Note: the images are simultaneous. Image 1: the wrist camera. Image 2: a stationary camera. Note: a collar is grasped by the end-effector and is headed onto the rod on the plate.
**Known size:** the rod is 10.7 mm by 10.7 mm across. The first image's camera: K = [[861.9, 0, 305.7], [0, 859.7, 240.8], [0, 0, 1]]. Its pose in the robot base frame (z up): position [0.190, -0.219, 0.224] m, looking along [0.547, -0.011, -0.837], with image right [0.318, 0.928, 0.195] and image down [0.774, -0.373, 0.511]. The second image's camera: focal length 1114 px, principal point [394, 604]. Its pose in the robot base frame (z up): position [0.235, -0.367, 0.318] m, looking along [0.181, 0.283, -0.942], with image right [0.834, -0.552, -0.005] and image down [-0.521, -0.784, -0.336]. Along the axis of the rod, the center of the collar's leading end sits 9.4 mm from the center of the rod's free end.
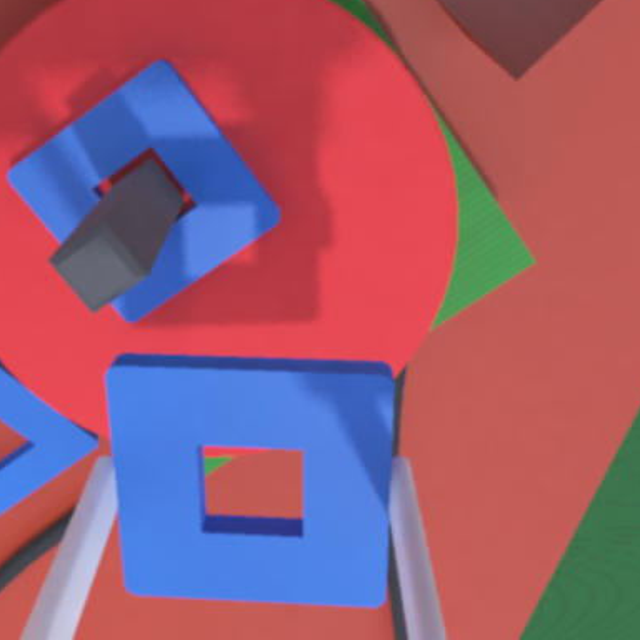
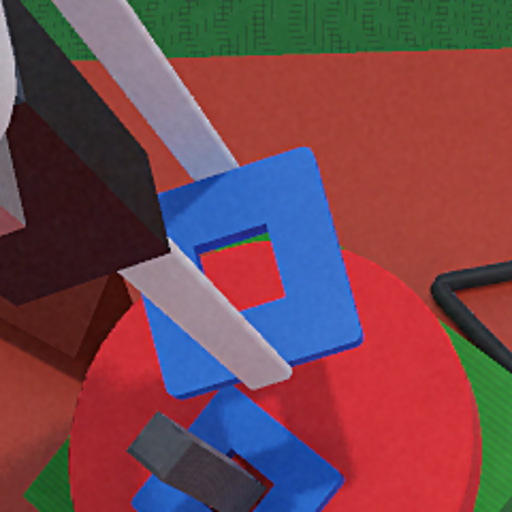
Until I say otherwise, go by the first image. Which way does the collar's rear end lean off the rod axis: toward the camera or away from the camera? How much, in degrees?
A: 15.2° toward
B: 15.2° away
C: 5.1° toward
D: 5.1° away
D
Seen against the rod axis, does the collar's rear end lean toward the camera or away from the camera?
Away
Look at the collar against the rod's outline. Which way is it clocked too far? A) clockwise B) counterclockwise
A
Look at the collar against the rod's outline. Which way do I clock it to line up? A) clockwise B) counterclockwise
B
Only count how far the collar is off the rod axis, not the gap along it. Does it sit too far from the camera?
Yes.
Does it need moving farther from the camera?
No.
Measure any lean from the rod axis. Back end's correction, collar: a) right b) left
a
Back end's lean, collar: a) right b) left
b
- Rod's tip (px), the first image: [96, 271]
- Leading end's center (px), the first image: [254, 474]
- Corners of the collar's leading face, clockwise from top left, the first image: [112, 351], [393, 360], [385, 587], [132, 574]
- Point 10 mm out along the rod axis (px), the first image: [80, 294]
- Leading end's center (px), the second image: [244, 278]
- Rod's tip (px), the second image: [156, 444]
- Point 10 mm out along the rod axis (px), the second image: [135, 431]
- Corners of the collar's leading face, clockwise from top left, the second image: [126, 214], [314, 153], [366, 344], [175, 403]
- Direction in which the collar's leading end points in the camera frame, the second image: [0.12, 0.04, 0.99]
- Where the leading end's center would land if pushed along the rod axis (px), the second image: [260, 296]
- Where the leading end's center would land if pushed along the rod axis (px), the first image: [257, 441]
